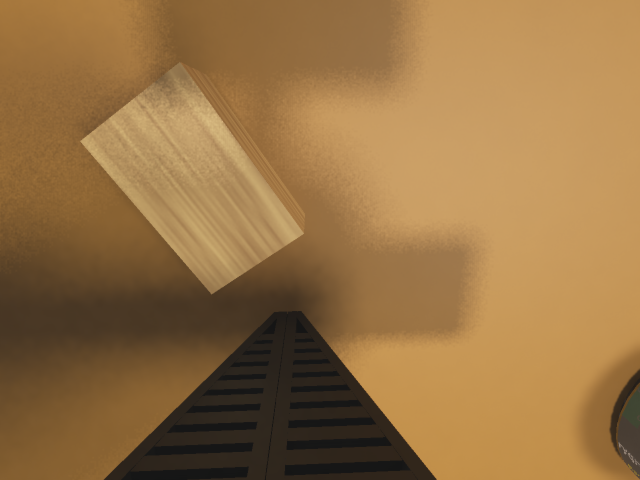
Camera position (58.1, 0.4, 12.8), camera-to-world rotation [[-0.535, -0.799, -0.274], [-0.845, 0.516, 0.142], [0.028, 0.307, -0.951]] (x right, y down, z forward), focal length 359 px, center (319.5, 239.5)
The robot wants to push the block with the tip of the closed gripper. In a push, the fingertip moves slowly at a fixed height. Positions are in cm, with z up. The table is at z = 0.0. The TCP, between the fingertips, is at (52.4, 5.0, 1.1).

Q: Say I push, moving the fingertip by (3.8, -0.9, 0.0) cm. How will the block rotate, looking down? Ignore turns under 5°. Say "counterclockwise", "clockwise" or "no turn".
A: no turn

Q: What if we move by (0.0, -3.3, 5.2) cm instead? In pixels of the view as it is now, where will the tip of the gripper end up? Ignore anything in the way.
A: (399, 384)

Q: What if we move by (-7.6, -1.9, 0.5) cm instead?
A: (431, 449)
